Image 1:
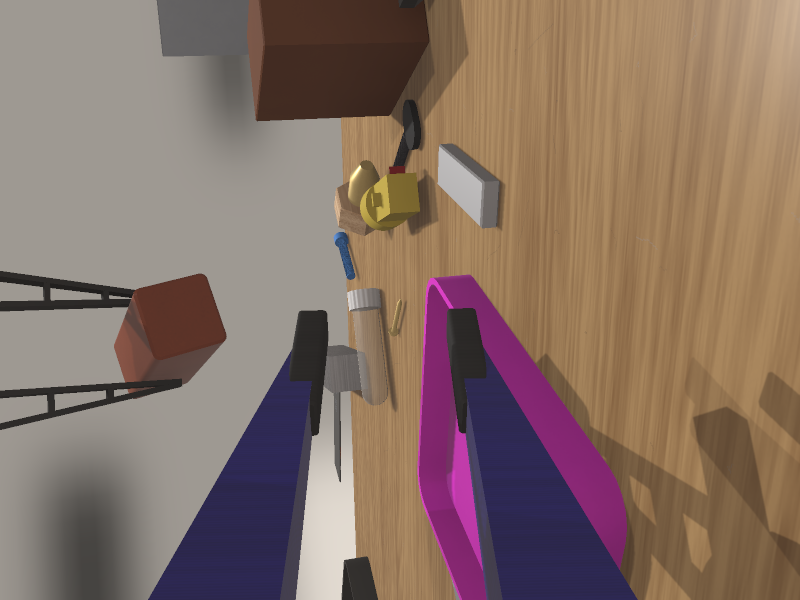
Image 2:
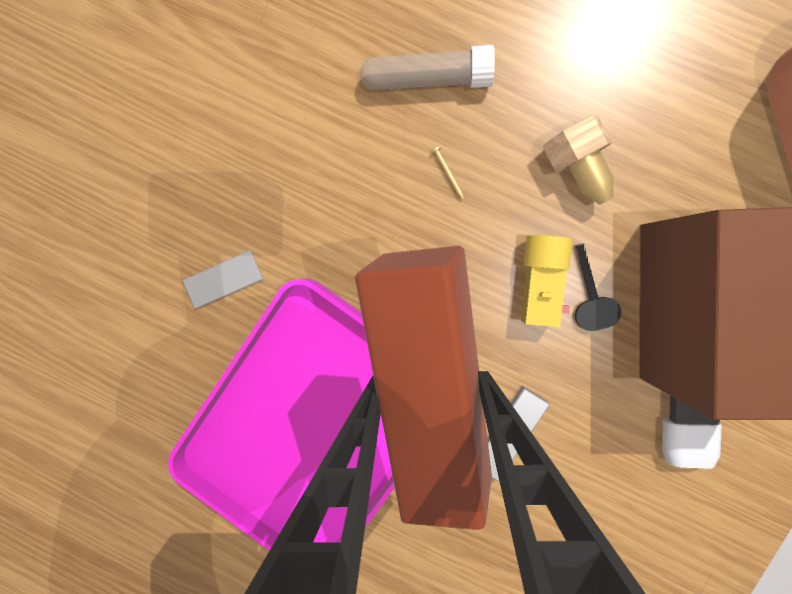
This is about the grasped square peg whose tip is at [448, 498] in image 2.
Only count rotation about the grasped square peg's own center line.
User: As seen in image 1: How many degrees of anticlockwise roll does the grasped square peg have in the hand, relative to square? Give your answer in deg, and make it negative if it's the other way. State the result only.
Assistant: 13.3

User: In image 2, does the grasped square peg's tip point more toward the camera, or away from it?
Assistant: Away

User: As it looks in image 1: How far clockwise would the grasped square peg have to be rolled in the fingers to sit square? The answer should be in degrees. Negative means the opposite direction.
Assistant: 13.3

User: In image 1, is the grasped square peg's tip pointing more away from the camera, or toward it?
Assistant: Toward
